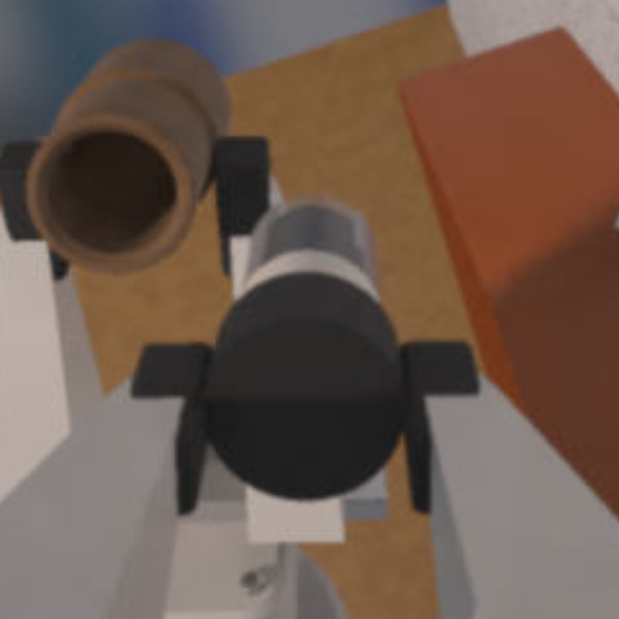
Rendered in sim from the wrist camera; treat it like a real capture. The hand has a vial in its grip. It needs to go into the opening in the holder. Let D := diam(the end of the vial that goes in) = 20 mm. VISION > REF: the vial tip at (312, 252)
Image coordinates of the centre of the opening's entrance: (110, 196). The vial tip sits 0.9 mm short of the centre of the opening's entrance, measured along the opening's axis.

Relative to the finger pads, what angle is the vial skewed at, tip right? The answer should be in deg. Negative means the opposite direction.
+1

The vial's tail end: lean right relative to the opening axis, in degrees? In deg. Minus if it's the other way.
0

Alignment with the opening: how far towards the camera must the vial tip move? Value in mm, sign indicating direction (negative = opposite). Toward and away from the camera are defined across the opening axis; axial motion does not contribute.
+0.2

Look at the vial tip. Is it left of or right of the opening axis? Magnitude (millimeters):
33.0 mm right

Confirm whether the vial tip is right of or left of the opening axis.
right
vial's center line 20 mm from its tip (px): (310, 305)
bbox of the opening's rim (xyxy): [45, 133, 176, 257]
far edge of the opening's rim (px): (96, 255)
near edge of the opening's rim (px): (126, 135)
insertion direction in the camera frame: [0.01, -0.23, 0.97]
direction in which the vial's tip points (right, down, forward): [0.01, -0.23, 0.97]
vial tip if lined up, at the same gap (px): (109, 197)
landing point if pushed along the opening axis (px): (313, 250)
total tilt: 0 deg
